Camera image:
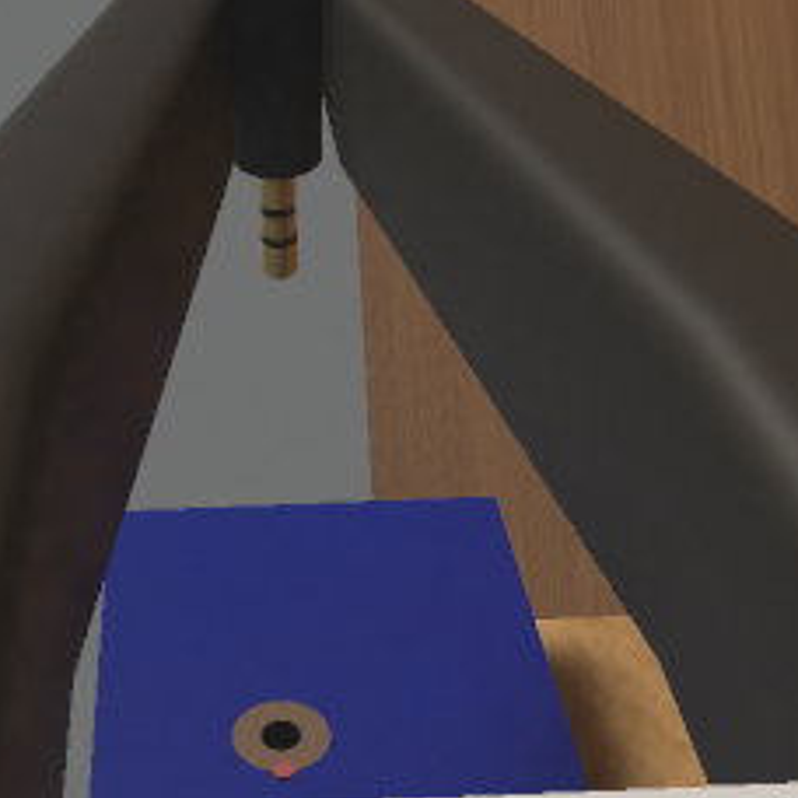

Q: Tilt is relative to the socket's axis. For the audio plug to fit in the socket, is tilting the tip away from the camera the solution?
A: No
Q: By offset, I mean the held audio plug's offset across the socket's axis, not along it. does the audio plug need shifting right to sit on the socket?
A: no
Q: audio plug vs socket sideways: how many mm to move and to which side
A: 0.6 mm, left
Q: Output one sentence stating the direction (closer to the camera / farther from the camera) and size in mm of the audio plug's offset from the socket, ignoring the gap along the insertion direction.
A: The audio plug is 21.2 mm farther from the camera.
